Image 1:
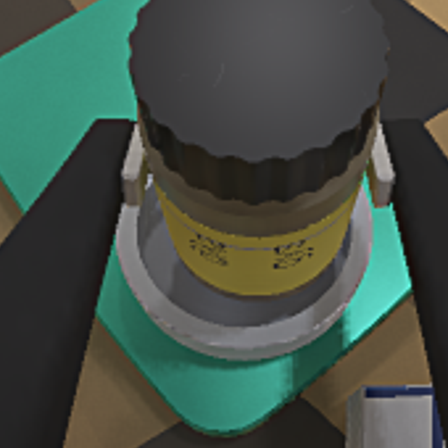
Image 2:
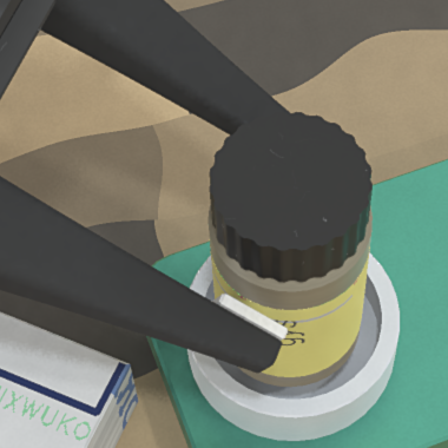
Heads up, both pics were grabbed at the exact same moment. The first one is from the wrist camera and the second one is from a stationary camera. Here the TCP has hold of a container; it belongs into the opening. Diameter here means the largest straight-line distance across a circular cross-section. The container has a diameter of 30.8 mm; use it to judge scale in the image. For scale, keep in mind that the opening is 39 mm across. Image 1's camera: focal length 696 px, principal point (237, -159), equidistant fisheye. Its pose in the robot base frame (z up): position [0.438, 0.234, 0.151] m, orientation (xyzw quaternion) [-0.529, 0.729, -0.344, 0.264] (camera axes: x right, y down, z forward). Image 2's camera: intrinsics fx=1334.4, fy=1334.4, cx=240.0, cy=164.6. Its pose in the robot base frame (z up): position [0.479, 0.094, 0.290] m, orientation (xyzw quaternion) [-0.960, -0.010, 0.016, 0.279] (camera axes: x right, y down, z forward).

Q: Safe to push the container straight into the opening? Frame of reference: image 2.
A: Yes. It's lined up and straight, so guide it straight in.
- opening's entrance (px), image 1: (244, 226)
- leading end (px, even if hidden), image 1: (257, 225)
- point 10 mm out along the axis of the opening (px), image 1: (243, 206)
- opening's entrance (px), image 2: (291, 315)
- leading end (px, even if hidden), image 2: (288, 324)
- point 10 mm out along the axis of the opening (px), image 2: (292, 294)
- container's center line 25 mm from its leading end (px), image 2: (289, 270)
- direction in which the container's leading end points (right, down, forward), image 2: [0.02, 0.54, 0.84]
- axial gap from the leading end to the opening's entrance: 0.2 mm
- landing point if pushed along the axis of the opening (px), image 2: (288, 324)
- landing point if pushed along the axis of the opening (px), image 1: (257, 225)
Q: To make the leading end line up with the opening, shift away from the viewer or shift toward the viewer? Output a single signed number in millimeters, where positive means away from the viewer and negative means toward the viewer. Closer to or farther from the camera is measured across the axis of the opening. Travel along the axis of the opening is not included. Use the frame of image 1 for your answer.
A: 0.0
